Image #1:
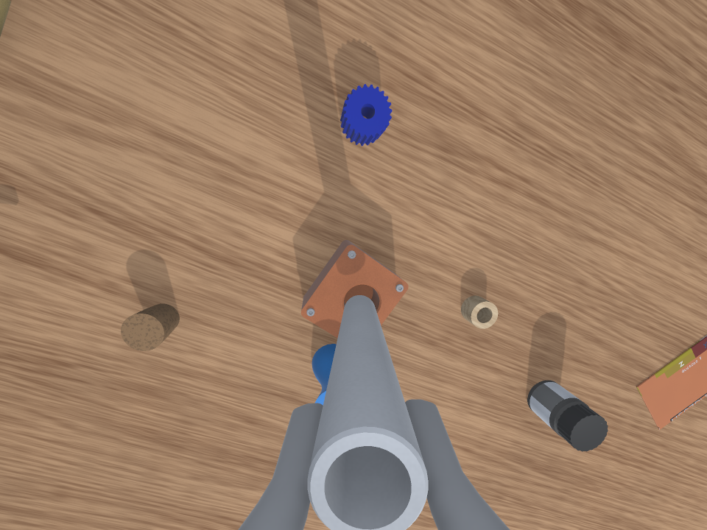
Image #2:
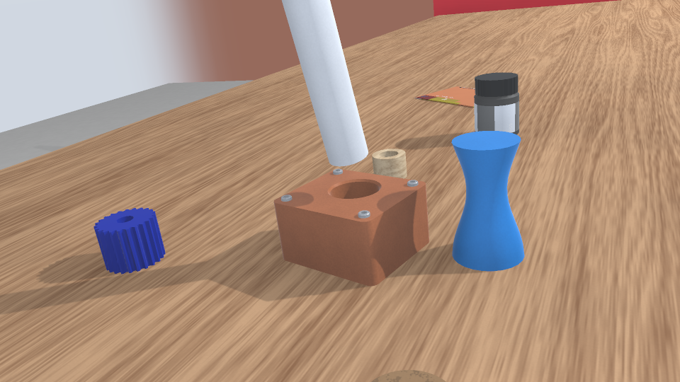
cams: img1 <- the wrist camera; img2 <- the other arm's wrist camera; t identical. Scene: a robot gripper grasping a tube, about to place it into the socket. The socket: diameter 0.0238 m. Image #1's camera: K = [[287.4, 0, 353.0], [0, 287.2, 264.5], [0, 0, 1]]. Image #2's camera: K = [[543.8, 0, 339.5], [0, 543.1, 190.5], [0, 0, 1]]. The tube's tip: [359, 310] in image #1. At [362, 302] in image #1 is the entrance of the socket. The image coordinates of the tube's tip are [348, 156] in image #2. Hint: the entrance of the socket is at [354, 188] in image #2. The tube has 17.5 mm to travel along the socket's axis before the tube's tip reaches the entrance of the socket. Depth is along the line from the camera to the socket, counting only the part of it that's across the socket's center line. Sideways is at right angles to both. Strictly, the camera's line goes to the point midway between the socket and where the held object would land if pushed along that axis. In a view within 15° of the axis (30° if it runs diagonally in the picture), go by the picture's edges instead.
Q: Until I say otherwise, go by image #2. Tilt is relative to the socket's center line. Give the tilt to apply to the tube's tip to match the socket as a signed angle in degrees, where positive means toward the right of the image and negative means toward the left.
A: -8°

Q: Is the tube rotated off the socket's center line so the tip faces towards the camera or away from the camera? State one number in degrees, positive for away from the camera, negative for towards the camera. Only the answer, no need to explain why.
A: +7

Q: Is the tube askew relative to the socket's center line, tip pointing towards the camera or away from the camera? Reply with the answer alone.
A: Away

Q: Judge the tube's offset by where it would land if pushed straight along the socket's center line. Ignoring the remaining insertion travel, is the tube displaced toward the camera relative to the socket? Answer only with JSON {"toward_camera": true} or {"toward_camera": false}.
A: {"toward_camera": true}
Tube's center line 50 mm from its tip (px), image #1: [360, 336]
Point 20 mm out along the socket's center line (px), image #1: [367, 313]
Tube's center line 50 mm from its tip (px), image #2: [319, 51]
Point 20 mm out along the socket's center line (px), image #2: [350, 148]
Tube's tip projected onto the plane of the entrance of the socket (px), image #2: [352, 191]
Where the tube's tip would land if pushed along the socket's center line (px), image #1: [355, 301]
